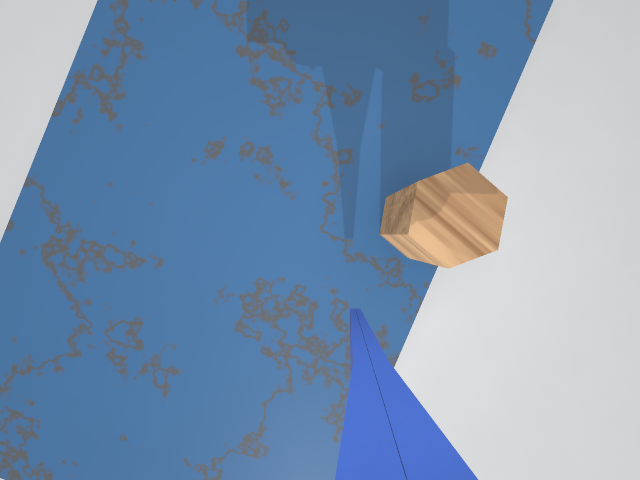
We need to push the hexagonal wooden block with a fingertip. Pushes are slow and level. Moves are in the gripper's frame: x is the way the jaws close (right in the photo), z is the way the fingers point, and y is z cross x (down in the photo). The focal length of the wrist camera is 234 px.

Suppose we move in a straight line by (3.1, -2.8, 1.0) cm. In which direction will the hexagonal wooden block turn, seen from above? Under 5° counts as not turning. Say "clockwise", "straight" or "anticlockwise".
anticlockwise

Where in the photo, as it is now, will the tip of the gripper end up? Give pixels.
(423, 247)

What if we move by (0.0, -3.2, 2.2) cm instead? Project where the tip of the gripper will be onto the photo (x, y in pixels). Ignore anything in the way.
(352, 228)

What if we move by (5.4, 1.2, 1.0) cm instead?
(453, 320)

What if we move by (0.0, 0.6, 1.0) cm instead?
(350, 308)

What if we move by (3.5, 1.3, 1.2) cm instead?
(416, 318)

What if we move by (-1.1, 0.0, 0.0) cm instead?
(331, 311)
